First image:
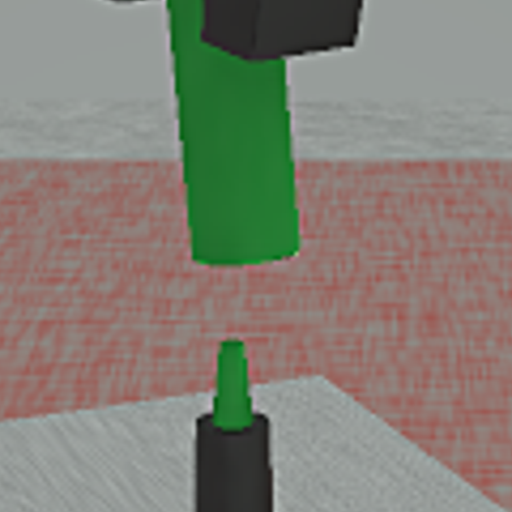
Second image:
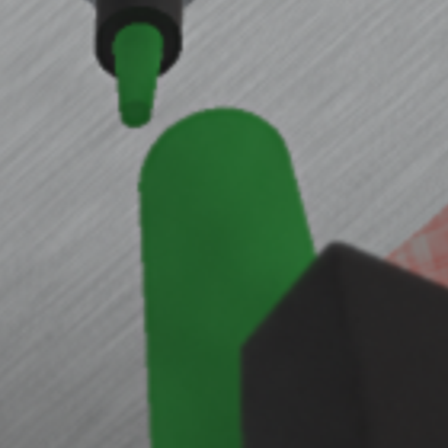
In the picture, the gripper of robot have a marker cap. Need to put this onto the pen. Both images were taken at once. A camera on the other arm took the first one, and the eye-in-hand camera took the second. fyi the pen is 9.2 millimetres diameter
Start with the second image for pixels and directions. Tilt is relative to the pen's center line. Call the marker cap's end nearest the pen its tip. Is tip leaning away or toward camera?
away

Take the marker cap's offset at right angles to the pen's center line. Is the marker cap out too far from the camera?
No

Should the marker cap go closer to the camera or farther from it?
Farther

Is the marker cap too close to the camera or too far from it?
Too close

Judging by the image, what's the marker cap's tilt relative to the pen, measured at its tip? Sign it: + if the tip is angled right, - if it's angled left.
-3°

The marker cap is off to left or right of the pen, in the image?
Right
